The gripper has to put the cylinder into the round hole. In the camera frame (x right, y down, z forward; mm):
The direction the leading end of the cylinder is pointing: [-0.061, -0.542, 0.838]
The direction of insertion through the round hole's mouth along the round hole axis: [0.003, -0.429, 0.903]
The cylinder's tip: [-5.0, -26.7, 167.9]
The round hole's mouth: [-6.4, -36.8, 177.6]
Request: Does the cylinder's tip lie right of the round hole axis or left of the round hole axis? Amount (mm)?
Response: right, 1.5 mm

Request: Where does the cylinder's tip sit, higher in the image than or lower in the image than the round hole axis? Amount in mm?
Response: lower, 5.0 mm

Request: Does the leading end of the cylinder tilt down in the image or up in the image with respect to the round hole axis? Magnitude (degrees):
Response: up, 7°

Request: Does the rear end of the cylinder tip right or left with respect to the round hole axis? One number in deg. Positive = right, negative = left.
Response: 4
